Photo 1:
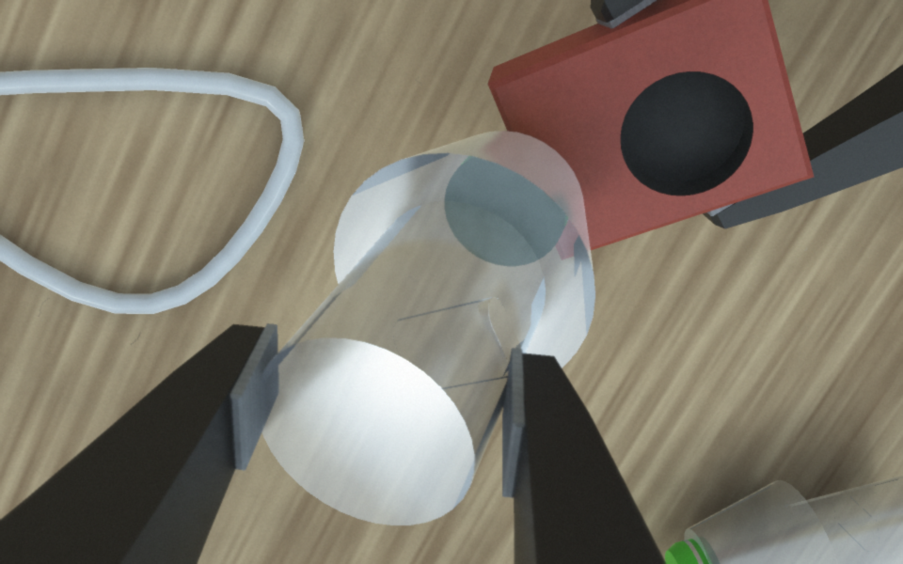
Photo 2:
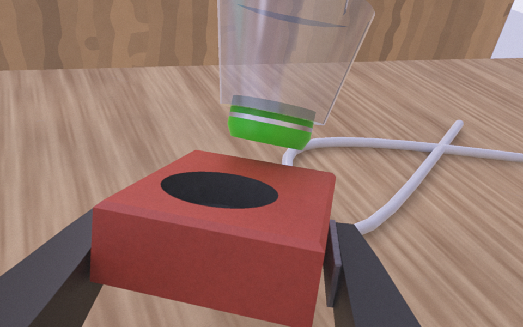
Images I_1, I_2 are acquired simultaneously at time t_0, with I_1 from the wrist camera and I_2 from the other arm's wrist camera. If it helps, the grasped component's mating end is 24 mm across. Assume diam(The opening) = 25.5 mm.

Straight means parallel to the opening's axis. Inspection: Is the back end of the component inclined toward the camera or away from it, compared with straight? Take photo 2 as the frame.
The back end is inclined 9.8° away from the camera.
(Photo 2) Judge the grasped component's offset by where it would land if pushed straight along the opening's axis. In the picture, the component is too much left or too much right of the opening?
Too much right
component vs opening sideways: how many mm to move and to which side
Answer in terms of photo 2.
9.9 mm, left
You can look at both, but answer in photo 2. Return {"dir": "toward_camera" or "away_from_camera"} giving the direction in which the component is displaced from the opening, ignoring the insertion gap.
{"dir": "away_from_camera"}
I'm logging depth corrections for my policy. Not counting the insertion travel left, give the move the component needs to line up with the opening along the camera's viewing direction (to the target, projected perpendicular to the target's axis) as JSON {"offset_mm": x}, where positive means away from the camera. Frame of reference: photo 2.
{"offset_mm": -33.0}
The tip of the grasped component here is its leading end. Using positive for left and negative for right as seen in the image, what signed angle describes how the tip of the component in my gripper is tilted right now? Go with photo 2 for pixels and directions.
4.4°
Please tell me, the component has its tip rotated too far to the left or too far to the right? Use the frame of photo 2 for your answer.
Too far to the left.
